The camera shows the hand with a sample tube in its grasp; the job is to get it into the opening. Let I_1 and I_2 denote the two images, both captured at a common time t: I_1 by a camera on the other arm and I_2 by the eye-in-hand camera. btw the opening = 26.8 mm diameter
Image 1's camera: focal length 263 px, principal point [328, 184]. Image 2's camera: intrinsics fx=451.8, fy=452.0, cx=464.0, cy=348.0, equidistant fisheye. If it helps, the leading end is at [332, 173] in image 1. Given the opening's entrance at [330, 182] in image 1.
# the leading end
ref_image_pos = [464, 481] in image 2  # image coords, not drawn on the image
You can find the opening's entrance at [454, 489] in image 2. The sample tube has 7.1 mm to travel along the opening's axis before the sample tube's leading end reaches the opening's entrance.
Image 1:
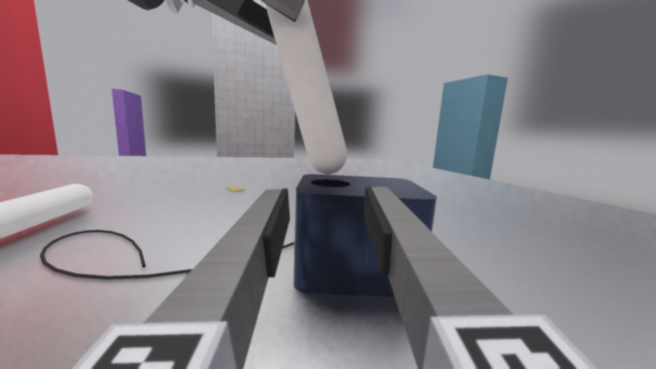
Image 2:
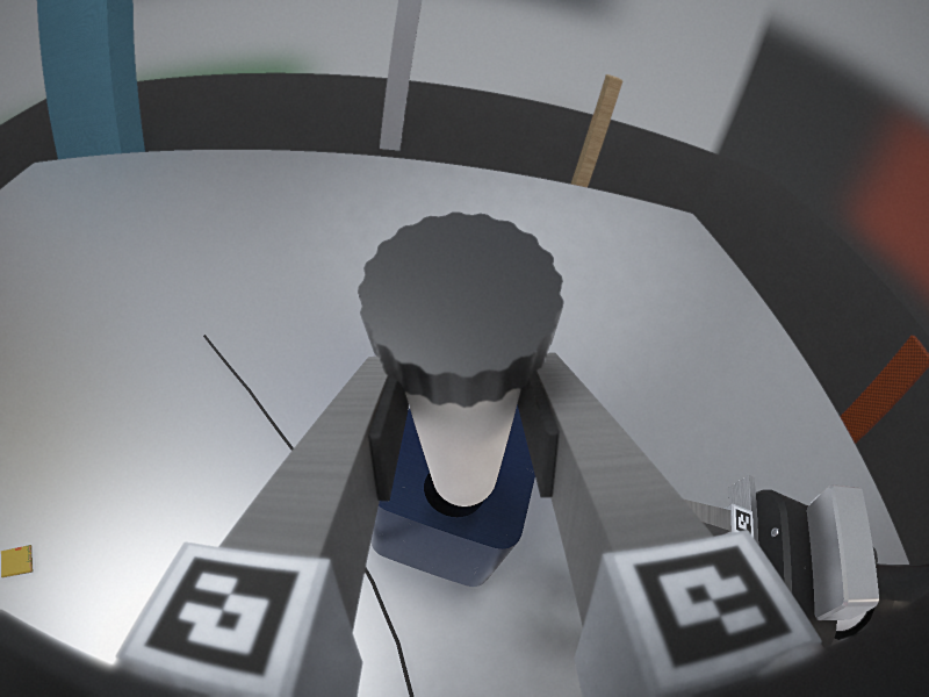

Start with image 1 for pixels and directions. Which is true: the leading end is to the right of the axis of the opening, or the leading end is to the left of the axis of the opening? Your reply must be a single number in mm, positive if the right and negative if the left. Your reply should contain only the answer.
1

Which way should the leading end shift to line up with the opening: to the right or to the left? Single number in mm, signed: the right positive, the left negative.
-1

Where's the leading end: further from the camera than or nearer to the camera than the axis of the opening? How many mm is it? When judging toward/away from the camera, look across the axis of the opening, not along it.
3 mm nearer

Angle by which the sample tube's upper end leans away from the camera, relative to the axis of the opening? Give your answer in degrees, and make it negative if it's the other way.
5

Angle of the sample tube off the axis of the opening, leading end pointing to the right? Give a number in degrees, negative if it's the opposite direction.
18

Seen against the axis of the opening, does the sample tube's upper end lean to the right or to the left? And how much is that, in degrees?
18 degrees left
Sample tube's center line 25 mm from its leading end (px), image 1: [322, 135]
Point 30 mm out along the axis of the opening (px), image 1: [332, 137]
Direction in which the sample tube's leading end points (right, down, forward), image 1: [0.26, 0.96, 0.10]
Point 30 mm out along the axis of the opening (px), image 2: [467, 453]
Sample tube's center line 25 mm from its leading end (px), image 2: [464, 466]
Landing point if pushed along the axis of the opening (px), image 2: [461, 489]
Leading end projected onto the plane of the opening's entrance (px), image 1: [332, 183]

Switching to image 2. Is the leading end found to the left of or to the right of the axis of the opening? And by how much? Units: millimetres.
3 mm right

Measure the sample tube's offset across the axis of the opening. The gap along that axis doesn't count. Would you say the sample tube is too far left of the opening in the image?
No
